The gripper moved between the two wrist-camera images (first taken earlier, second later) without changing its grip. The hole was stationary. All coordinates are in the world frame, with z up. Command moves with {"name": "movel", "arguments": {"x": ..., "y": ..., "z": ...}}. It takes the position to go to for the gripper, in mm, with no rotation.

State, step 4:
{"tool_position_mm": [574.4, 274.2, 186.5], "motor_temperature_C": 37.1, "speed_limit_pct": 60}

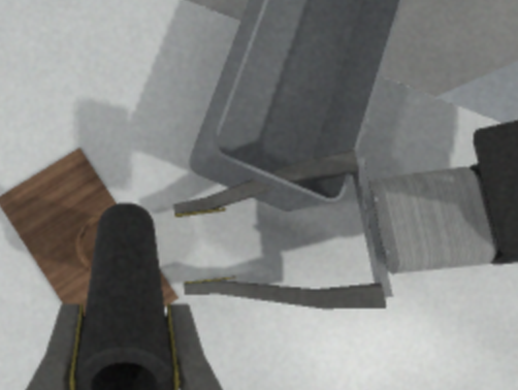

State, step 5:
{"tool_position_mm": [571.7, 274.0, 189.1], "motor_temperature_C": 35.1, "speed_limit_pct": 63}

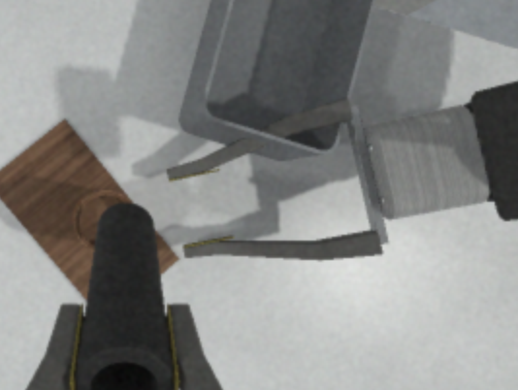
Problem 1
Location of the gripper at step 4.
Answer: [574.4, 274.2, 186.5]
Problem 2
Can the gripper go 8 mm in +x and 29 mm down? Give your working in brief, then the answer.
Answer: Now at [571.7, 274.0, 189.1]
Move by [8.0, 0.0, -29.0]
x: 571.7 + 8.0 = 579.7
y: 274.0 + 0.0 = 274.0
z: 189.1 - 29.0 = 160.1
Final answer: {"name": "movel", "arguments": {"x": 579.7, "y": 274.0, "z": 160.1}}
